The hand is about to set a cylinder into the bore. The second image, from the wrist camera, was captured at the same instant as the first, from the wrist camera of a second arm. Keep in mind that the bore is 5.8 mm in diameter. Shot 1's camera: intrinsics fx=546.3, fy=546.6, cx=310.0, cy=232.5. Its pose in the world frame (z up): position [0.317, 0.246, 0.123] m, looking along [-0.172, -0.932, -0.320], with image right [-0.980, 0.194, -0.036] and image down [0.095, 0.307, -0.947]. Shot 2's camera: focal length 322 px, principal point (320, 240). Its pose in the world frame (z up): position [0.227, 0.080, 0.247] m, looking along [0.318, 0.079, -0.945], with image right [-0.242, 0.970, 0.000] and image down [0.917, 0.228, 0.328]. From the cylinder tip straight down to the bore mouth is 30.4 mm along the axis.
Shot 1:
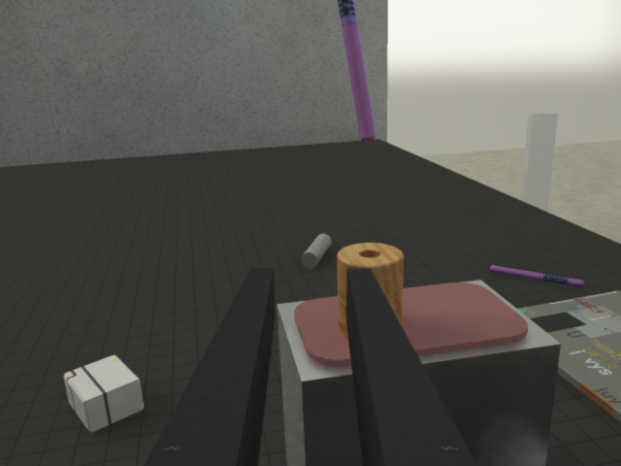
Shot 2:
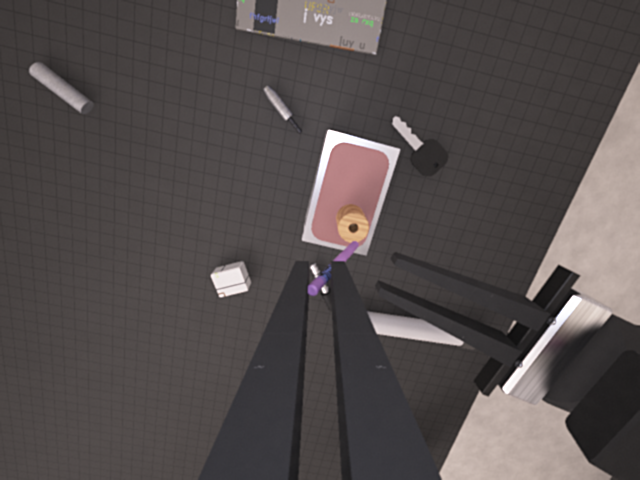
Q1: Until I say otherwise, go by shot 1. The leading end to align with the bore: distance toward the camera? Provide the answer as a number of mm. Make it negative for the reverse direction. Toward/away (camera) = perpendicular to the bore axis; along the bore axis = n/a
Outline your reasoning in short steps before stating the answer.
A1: Shot 1: leading end at (368, 140), bore at (369, 253)
Shot 2: leading end at (355, 244), bore at (353, 228)
Let g be the gap along the axis, d the offset away from shot 1's camera, and s the offset to the right in shot 1
s ≈ -0.3 mm
In shot 1 it looks 29.3 mm out along the axis: 0.93 g + 0.36 d = 29.3
In shot 2 it looks 7.7 mm out along the axis: 0.31 g - 0.73 d - 0.6 s = 7.7
Solving: g = 30.5 mm, d = 2.6 mm
Final answer: +2.6
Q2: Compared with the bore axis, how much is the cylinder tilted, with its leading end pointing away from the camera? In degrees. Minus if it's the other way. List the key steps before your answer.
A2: If it were straight, the cylinder would be seen about 81° from end-on
It's seen about 100° from end-on
Its back end leans 100 - 81 = 19° away from the camera, so its leading end points toward the camera
Final answer: -19
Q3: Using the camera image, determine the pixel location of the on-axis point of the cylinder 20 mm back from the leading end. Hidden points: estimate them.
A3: (356, 65)
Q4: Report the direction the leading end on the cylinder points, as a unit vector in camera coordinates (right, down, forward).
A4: [0.16, 0.99, -0.03]
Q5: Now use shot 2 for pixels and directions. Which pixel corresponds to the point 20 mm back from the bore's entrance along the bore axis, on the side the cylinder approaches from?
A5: (357, 239)
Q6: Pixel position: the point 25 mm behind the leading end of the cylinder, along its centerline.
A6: (339, 261)
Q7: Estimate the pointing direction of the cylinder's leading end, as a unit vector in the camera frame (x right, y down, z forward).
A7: [0.36, -0.27, 0.89]
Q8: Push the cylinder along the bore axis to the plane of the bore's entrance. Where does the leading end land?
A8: (349, 226)
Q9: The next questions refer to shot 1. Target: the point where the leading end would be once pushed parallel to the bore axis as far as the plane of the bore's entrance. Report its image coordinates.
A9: (368, 250)
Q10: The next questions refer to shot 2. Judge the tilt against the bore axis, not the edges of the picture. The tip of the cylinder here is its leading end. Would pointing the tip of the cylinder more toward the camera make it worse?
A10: No
